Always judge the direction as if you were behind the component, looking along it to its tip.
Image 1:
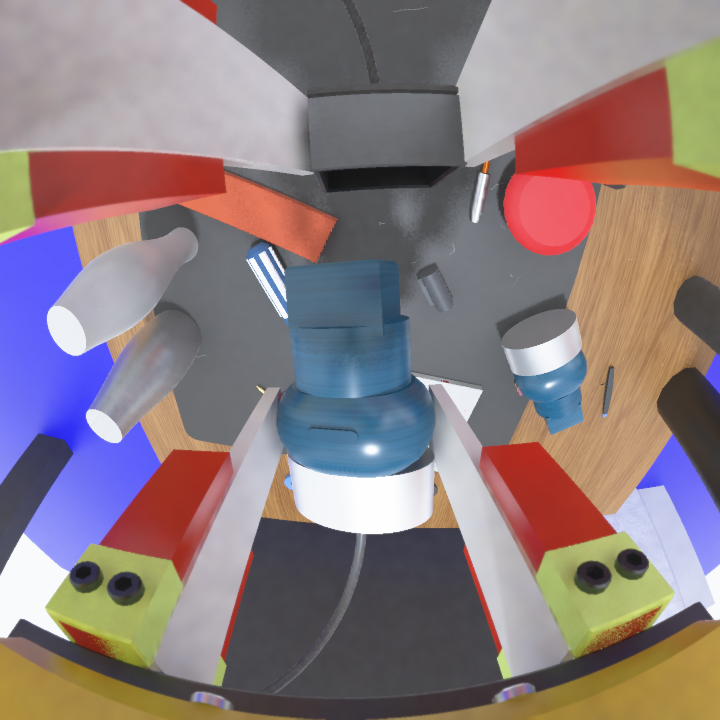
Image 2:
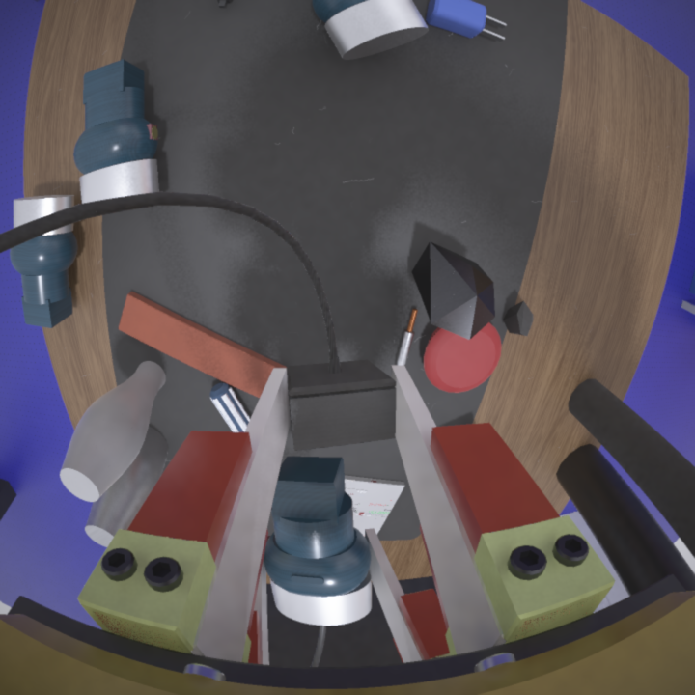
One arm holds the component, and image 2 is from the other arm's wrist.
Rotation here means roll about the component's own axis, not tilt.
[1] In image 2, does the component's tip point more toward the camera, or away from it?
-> Toward

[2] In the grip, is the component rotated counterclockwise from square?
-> Yes
